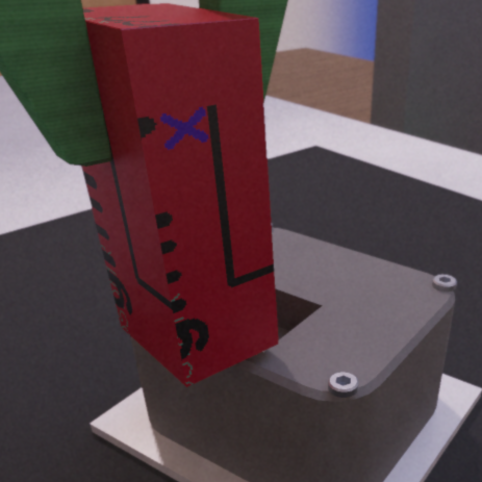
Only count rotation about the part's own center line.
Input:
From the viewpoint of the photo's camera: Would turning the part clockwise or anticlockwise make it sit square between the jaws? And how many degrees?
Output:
0°
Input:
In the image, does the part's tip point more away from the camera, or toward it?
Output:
away
